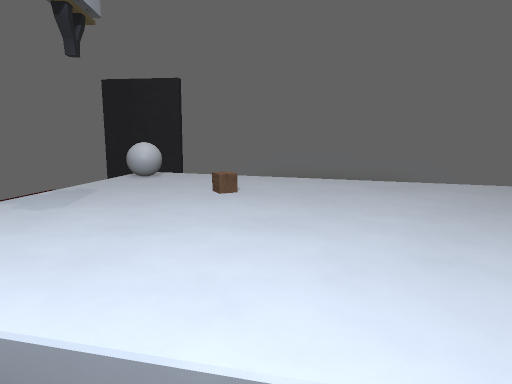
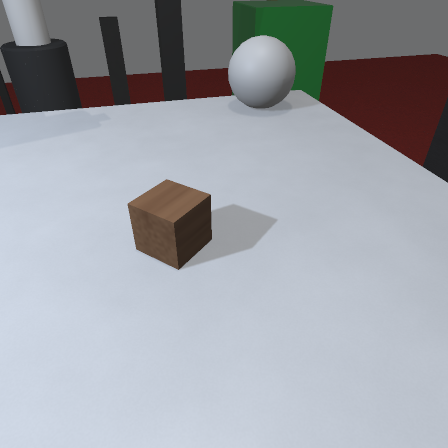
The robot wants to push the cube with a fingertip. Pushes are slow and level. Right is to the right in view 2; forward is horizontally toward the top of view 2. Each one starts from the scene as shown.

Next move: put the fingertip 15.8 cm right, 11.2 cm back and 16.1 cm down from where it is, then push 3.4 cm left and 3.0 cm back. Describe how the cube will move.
It slides, and turns clockwise by about 50° (seen from above).

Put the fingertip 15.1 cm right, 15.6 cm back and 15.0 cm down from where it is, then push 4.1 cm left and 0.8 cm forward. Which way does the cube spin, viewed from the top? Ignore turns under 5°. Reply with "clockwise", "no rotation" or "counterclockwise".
clockwise

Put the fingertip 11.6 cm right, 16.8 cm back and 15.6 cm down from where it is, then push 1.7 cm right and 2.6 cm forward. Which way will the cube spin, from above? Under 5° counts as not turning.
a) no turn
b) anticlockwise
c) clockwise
b

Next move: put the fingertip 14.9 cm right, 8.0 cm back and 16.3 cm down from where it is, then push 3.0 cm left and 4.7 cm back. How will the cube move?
It slides, and turns counterclockwise by about 50° (seen from above).

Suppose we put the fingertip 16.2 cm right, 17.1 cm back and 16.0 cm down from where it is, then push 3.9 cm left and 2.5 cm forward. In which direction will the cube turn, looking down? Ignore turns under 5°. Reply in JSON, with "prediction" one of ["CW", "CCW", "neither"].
{"prediction": "CW"}

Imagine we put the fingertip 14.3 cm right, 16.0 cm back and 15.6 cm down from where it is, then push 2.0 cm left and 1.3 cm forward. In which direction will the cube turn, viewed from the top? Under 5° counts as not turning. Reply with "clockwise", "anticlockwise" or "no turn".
clockwise

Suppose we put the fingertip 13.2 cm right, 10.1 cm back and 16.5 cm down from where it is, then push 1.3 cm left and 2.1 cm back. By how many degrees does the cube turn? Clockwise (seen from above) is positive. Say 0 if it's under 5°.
-44

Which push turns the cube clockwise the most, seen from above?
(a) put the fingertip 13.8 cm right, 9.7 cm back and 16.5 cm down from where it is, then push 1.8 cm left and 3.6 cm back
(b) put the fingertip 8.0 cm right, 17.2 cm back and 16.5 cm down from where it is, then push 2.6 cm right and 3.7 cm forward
(b)
